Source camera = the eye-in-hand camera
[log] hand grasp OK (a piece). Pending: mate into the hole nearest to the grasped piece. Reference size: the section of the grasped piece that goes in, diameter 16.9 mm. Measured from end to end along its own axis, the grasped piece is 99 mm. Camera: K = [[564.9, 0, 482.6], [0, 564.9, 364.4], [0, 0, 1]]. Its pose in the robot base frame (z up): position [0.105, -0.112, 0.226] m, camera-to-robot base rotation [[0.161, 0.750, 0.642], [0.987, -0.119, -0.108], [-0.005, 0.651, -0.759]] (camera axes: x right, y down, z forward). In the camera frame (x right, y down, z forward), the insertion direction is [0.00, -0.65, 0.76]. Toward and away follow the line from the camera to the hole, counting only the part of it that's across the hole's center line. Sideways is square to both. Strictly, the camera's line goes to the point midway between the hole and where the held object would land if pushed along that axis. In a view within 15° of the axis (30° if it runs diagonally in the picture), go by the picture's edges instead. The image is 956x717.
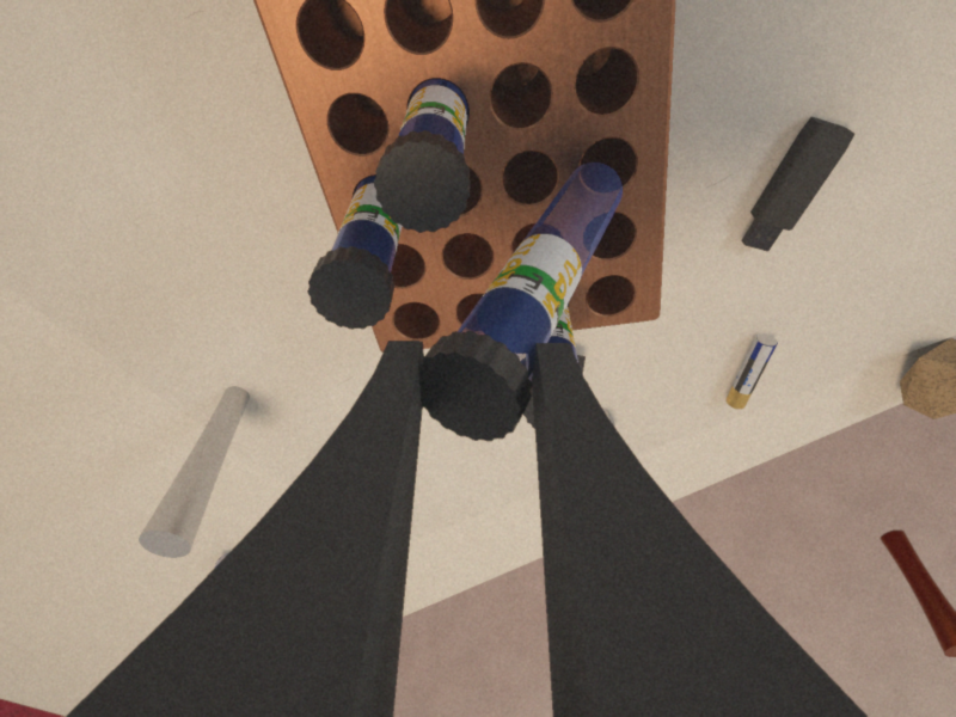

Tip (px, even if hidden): [595, 188]
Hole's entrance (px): [608, 166]
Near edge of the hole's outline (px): [598, 141]
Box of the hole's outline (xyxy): [580, 138, 636, 193]
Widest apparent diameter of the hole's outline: 59 px
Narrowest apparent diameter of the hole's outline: 51 px
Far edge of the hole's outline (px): [617, 190]
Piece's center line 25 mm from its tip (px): [573, 223]
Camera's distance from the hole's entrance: 19.2 cm
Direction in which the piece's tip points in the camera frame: [0.38, -0.60, 0.70]
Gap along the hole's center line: 9 mm
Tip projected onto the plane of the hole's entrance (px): [591, 177]
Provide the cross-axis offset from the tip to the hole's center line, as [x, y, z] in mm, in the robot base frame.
[-2.4, 5.4, 0.0]
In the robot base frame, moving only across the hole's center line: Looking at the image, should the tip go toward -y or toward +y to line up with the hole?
+y
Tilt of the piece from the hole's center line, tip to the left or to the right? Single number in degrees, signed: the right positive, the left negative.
19
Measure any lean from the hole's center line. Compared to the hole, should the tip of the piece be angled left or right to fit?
Left.
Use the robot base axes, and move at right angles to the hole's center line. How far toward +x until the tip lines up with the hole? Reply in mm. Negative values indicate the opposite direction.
-2
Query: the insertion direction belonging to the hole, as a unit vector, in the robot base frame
[0.00, 0.00, -1.00]
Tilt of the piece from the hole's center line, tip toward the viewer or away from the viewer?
Away
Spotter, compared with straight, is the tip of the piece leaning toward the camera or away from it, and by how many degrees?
Away from the camera, 10°
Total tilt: 22°
